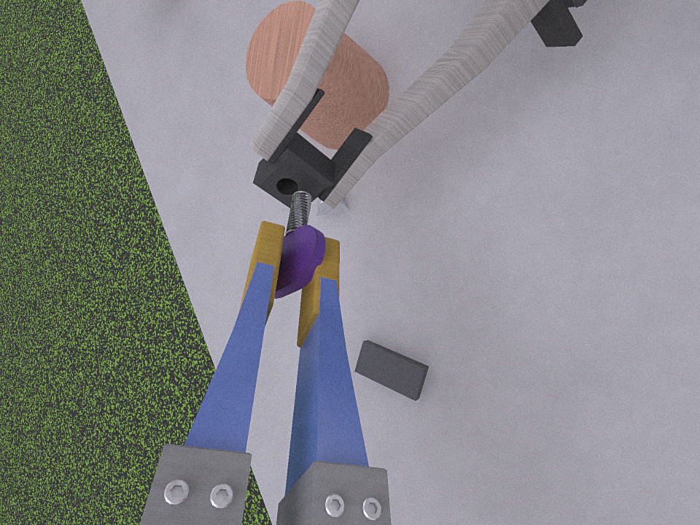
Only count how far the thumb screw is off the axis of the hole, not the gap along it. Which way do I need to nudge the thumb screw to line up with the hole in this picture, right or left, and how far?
Left, 6.6 mm

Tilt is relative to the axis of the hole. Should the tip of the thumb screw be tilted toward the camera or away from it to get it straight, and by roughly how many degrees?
Away from the camera, 11°
